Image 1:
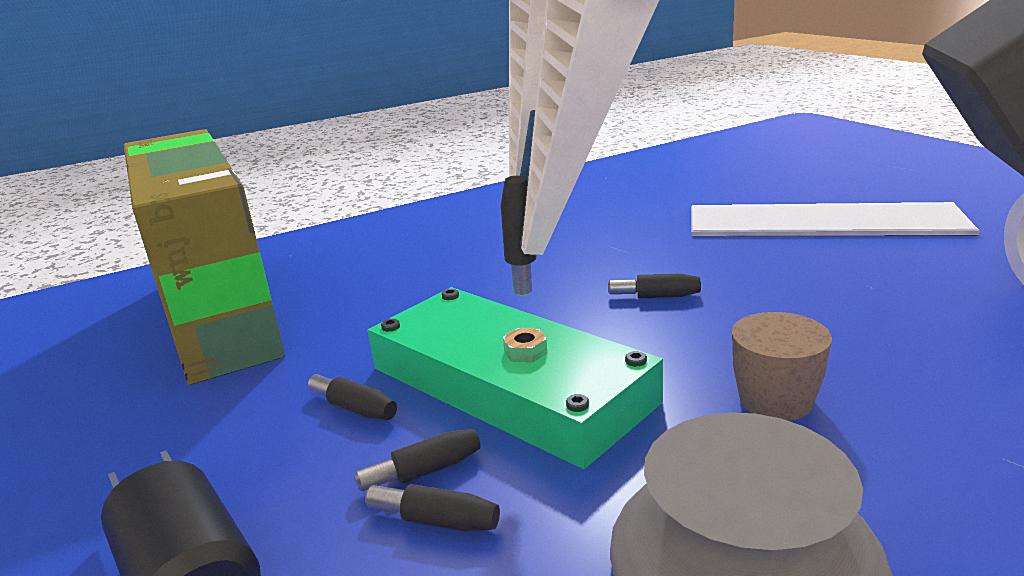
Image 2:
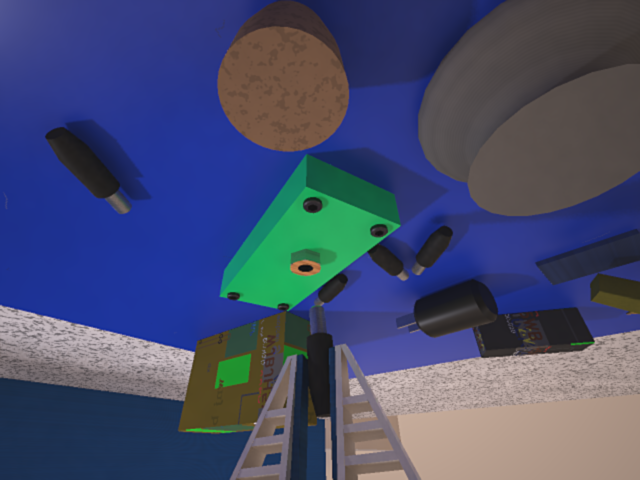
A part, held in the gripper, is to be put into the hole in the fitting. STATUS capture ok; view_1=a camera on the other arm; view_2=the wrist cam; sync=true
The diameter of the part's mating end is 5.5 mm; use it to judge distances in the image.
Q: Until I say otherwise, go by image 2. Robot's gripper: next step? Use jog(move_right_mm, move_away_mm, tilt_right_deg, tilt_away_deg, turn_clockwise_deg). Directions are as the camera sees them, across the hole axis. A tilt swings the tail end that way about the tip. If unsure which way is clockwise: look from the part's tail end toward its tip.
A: jog(-4.2, 1.7, -4, 2, 0)

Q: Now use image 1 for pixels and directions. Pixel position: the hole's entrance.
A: [524, 337]

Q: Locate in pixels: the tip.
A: [522, 292]

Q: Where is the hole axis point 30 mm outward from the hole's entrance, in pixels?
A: [516, 244]

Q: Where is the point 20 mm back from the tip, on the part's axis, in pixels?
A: [518, 228]

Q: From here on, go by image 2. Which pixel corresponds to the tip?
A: [316, 307]

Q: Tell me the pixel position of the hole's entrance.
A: [305, 268]

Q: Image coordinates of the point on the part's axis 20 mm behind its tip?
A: [321, 365]

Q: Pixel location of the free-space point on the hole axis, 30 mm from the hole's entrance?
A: [304, 345]

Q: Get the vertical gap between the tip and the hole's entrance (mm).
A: 17.2 mm

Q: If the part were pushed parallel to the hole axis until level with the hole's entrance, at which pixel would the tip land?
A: [316, 266]

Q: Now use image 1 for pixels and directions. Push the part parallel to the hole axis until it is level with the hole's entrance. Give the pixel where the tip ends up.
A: [527, 345]

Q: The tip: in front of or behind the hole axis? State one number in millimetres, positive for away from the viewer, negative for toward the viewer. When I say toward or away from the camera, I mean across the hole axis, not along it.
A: -4.5
